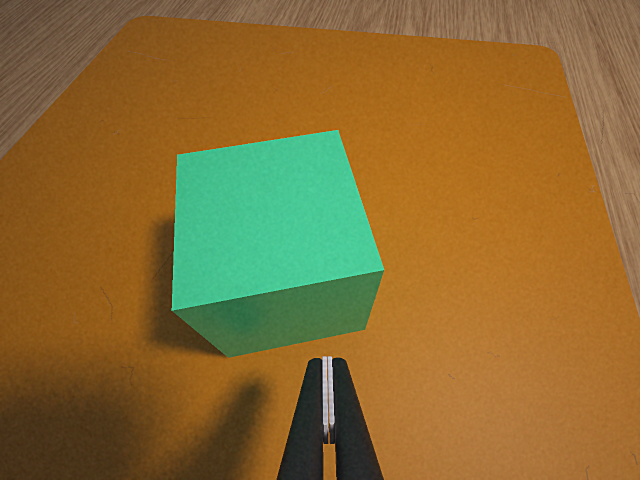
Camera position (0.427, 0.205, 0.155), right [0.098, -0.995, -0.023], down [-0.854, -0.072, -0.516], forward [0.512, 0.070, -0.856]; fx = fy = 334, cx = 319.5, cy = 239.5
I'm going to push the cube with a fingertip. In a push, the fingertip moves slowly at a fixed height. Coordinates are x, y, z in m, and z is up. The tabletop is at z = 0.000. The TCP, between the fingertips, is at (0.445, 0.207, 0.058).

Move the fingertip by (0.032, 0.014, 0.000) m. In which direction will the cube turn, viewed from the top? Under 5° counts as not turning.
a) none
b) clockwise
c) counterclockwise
a
